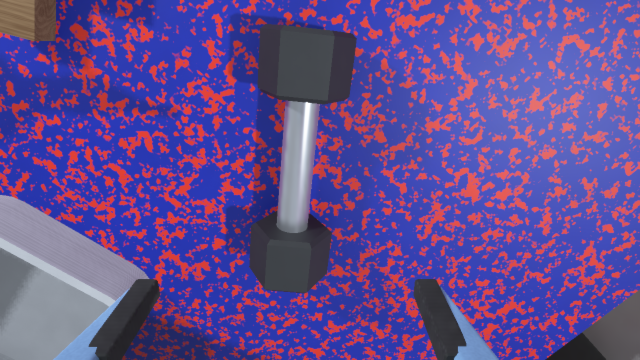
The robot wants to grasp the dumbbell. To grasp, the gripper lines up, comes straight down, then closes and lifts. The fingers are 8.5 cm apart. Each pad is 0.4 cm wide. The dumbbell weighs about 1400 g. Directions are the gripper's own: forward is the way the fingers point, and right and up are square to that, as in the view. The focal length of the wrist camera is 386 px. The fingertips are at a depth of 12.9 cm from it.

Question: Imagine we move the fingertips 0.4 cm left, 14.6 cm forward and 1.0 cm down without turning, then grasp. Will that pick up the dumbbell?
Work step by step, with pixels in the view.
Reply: Open fingertips: [235, 172] and [357, 172]
Their height above the table: 4.3 cm
Way in: clear.
Between the pads: nothing. They close 0.4 cm short of it.
Answer: No.

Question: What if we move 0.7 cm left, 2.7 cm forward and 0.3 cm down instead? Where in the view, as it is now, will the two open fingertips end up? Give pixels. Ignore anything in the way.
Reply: [167, 252] and [379, 252]

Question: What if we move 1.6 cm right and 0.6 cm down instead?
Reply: [209, 302] and [458, 302]
